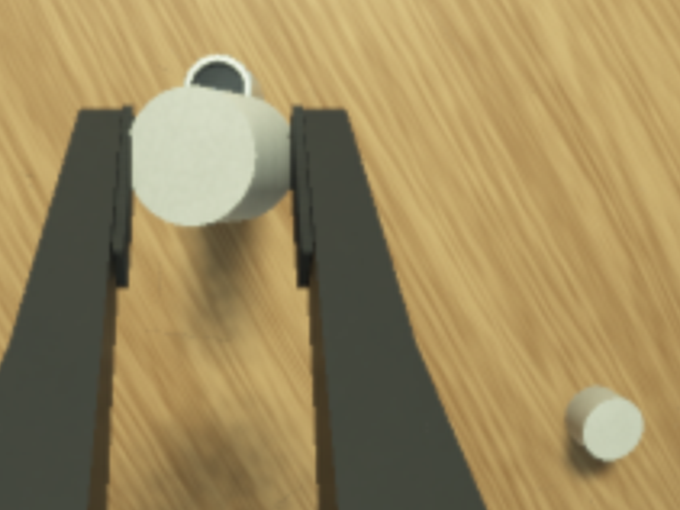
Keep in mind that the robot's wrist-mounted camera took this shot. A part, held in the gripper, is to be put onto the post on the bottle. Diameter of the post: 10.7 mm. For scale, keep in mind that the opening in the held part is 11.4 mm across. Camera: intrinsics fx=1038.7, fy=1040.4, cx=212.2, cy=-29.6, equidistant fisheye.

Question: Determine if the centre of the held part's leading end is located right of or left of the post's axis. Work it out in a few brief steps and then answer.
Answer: Bottom at [238, 157], post at [217, 88]
Gap along the axis ≈ 32.9 mm
Pushed straight on, it lands at [240, 157]
Its miss has a component of 22.5 px right
Scale that way ≈ 6.45 px/mm
Offset = 22.5 / 6.45 = 3.5 mm
So: right
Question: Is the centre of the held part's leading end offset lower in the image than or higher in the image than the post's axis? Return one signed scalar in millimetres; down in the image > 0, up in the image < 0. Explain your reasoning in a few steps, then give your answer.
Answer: Bottom at [238, 157], post at [217, 88]
Gap along the axis ≈ 32.9 mm
Pushed straight on, it lands at [240, 157]
Its miss has a component of 69.7 px down in the image
Scale that way ≈ 6.43 px/mm
Offset = 69.7 / 6.43 = 10.8 mm
So: +10.8
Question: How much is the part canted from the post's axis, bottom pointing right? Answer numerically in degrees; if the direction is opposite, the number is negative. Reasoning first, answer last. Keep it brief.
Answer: Bottom at [238, 157]
10 mm back along its center line: [208, 156]
If it were straight, that would be at [237, 157]
The difference has a component of 29.7 px left
At about 8.78 px/mm, that's 29.7 / 8.78 = 3.4 mm
Its top leans asin(3.4 / 10) = 20° that way, so its bottom points right
So: +20
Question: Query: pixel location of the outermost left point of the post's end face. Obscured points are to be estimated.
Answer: [183, 88]
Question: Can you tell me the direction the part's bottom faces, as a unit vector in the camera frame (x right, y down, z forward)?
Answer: [0.37, 0.18, 0.91]
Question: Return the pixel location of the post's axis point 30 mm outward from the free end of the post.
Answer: [211, 72]
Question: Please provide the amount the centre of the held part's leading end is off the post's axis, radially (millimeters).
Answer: 11.4
